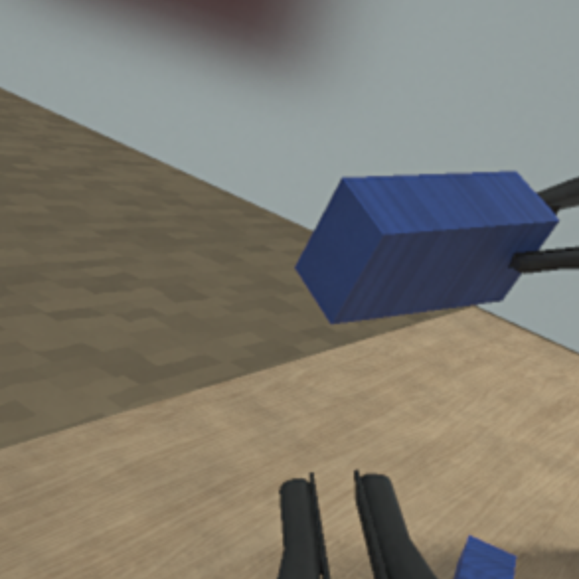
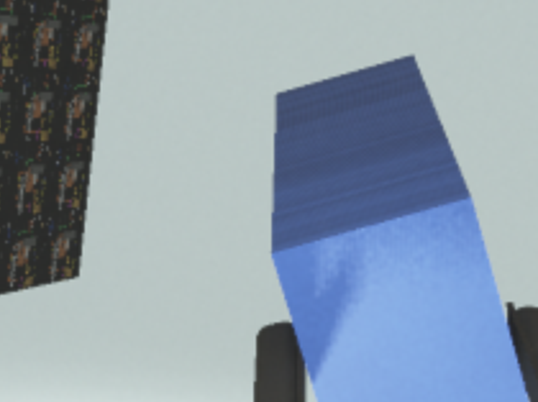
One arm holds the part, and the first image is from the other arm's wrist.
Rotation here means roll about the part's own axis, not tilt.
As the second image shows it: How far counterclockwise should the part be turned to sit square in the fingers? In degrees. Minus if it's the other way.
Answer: -13
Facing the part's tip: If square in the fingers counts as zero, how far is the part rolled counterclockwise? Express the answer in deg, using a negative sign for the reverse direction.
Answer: -13
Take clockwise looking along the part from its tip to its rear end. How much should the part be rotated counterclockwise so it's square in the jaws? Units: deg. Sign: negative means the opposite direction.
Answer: 13
